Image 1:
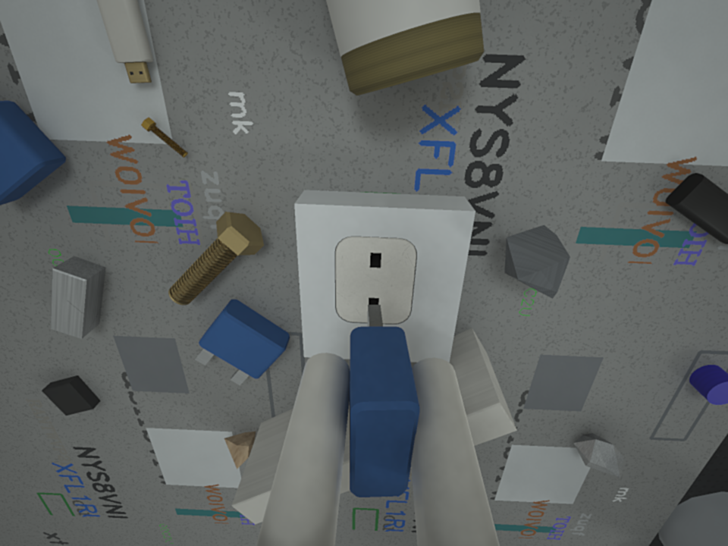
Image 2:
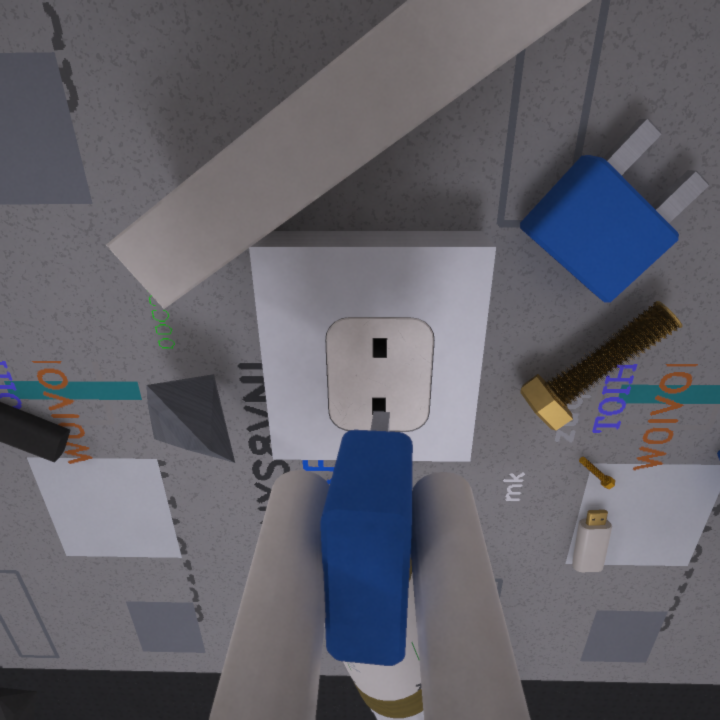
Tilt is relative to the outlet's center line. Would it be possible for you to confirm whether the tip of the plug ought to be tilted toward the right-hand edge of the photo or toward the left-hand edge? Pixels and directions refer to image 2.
It ought to be tilted toward the left-hand edge.
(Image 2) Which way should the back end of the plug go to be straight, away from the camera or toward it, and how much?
Away from the camera, 4 degrees.
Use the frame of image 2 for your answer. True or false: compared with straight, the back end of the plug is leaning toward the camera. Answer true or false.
true
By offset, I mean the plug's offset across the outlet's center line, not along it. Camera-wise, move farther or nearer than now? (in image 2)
Nearer
